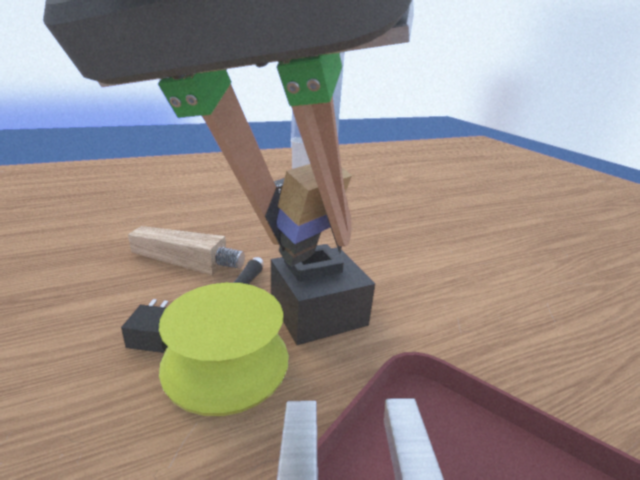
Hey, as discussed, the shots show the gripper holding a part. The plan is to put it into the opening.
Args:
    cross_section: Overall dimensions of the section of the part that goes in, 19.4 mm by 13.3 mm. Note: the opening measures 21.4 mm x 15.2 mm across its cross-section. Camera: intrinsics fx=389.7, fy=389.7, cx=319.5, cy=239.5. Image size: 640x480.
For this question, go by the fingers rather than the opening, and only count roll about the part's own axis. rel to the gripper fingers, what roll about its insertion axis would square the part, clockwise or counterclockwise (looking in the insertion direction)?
counterclockwise

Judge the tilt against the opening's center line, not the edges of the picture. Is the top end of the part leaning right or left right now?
Right

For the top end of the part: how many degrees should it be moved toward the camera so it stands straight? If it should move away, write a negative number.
-15°

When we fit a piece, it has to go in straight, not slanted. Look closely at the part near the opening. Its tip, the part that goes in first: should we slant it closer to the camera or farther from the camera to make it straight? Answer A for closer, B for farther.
A

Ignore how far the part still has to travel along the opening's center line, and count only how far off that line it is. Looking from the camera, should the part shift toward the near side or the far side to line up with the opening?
Far side

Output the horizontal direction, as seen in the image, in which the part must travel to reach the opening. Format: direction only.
right

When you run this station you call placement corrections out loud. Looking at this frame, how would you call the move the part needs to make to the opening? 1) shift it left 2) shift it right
2

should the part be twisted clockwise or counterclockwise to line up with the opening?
clockwise

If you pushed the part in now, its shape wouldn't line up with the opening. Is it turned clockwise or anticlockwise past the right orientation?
It's turned anticlockwise past it.
